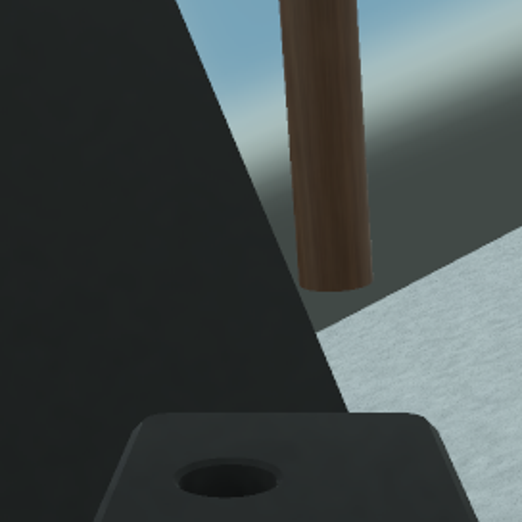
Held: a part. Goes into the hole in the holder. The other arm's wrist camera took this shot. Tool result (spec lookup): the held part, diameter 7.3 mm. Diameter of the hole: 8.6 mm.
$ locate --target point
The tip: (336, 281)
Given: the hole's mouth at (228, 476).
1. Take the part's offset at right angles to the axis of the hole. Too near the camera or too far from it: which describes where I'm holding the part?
Too far from it.

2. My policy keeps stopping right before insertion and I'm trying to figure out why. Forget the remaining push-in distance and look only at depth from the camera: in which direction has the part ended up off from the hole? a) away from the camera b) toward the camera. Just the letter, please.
a

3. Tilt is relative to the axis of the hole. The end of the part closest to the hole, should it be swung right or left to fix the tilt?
It should be swung left.

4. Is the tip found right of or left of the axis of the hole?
right

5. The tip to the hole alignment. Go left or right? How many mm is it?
left, 10.0 mm

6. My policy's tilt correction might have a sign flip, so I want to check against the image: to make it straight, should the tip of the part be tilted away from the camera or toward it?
The tip should be tilted toward the camera.

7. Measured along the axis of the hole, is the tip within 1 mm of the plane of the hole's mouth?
no
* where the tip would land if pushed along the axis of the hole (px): (335, 425)
